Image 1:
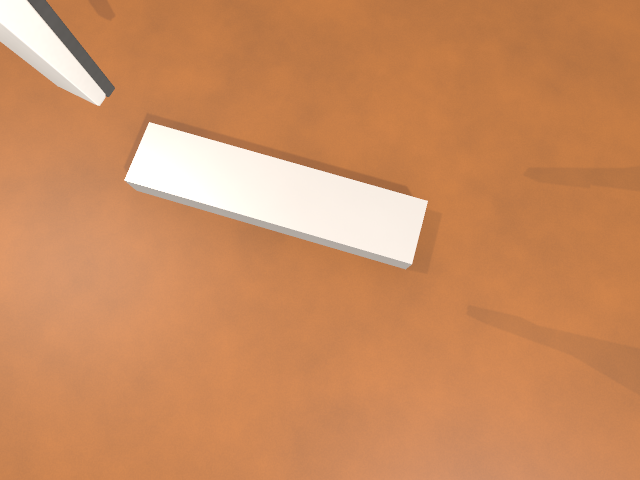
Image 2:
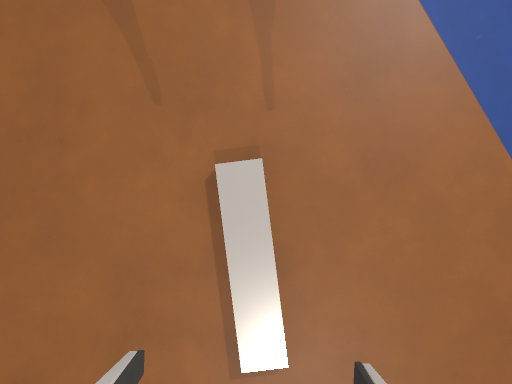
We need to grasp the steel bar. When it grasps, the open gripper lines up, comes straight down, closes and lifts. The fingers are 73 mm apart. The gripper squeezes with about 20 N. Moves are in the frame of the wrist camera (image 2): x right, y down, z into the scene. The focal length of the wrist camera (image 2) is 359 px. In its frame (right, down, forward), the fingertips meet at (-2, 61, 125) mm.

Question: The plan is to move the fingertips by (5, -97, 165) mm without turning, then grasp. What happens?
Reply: The fingers miss it, and close on air.
